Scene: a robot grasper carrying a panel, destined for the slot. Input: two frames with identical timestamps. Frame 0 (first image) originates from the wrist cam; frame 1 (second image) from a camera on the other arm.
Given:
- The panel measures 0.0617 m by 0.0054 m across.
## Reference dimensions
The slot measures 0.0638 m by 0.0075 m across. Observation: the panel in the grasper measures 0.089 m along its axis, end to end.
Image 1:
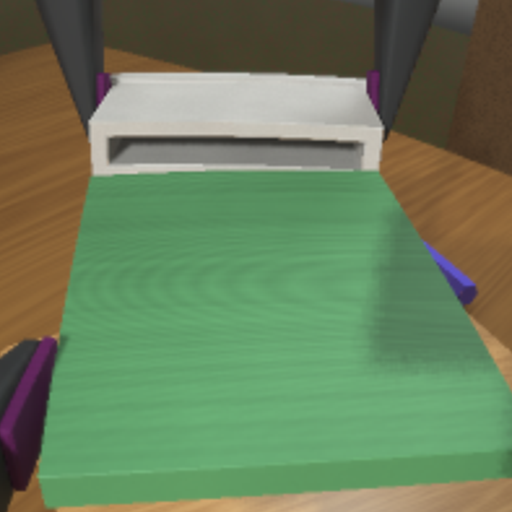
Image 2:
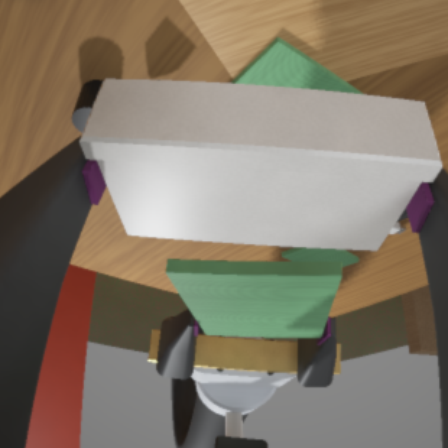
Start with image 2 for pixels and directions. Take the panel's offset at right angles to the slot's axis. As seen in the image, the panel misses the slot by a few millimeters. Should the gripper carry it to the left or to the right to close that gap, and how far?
To the left, 1.0 mm

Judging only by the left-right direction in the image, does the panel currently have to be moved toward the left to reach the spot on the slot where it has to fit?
Yes

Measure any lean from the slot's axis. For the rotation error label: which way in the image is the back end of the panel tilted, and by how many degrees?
Right, 6°

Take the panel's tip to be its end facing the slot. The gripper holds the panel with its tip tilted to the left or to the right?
The tip is tilted to the left.

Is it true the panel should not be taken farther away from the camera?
No

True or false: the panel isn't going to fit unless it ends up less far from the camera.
False

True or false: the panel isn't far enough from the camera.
True
